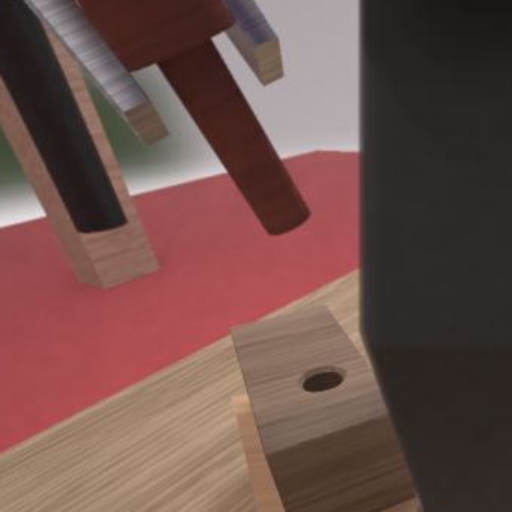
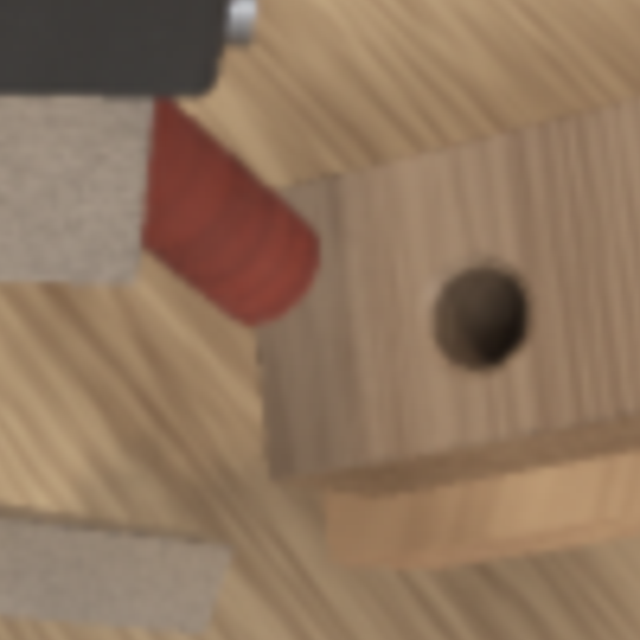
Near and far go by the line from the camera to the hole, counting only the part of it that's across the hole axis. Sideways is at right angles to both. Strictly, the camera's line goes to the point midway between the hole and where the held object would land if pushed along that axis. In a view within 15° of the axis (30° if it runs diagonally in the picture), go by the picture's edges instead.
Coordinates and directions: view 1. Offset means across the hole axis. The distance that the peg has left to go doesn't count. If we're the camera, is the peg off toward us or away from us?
toward us

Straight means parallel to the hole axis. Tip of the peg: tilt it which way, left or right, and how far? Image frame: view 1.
18° to the left

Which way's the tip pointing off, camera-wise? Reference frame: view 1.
Away from the camera.

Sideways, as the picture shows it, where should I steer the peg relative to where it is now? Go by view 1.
Further left

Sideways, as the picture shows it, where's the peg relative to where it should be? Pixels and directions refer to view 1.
Too far right

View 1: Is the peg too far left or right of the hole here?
right
